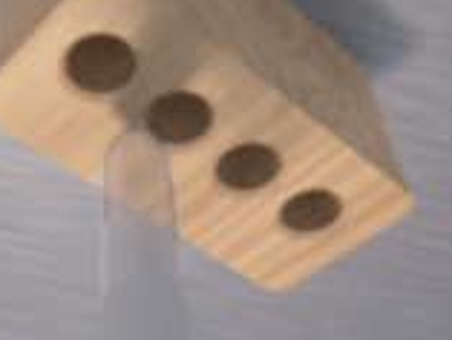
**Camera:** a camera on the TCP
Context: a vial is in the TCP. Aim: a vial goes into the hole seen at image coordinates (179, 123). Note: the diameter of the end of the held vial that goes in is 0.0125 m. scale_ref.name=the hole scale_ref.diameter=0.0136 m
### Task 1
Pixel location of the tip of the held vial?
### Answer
[134, 129]

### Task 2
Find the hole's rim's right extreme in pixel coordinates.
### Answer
[214, 120]

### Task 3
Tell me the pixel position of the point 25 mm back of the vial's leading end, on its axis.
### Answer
[139, 205]

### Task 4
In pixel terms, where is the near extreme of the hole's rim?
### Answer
[177, 95]

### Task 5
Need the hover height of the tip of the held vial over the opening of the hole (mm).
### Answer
2.0

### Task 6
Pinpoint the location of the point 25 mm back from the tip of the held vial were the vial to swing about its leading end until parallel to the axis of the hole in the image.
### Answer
[138, 222]

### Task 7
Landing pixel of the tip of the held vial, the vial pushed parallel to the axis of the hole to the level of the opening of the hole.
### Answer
[134, 123]

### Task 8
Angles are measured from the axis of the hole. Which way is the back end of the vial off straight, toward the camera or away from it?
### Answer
Toward the camera, by 9°.

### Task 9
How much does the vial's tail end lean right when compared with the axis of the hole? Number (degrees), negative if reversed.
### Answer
1

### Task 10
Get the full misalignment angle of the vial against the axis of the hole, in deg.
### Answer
9
